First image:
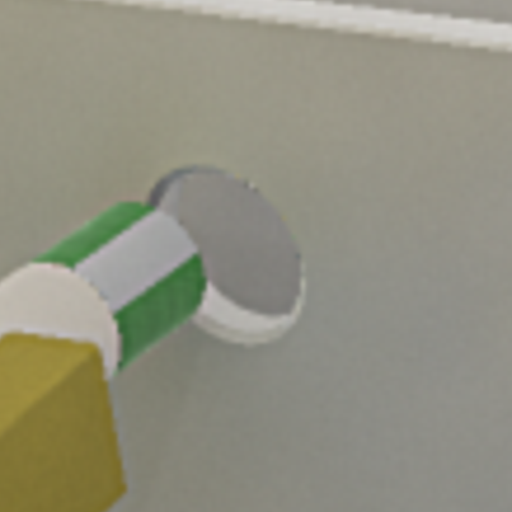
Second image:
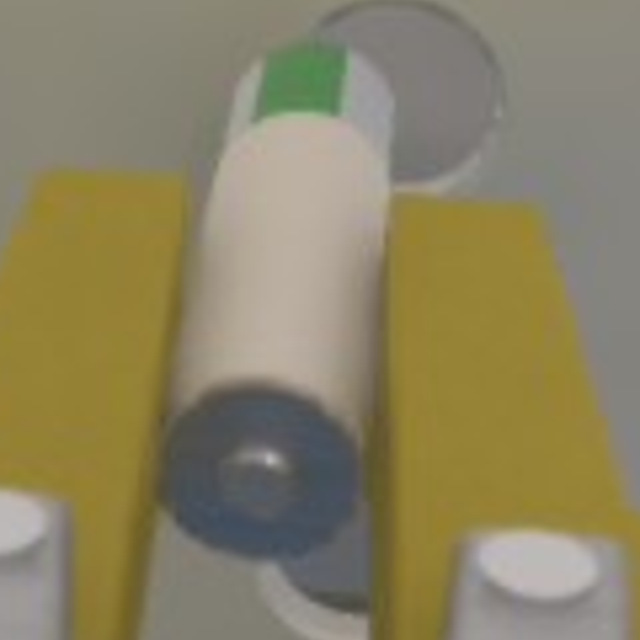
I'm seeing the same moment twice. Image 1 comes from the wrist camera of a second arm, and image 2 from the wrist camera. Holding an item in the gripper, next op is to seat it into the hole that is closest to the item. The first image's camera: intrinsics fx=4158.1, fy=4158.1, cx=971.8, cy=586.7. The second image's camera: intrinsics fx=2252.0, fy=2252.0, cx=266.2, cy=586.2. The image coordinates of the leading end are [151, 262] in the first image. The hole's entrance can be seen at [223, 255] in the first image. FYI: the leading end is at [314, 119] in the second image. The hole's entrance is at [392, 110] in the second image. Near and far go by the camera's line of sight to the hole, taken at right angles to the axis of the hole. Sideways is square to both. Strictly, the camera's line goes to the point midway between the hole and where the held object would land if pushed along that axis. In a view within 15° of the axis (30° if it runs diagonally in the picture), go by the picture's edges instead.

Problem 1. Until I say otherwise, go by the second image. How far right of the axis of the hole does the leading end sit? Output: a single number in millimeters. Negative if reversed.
-4.8
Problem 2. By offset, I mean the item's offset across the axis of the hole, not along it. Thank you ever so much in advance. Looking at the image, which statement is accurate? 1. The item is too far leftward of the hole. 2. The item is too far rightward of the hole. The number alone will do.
1
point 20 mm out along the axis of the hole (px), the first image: [62, 365]
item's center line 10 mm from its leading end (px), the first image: [75, 316]
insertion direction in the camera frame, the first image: [0.45, -0.46, 0.76]
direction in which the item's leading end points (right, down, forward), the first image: [0.41, -0.47, 0.78]
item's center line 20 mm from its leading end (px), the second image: [292, 255]
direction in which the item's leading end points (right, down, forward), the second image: [0.08, -0.56, 0.83]
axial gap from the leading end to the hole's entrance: 2.8 mm
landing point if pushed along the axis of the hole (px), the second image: [318, 103]
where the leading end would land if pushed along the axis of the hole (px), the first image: [172, 247]
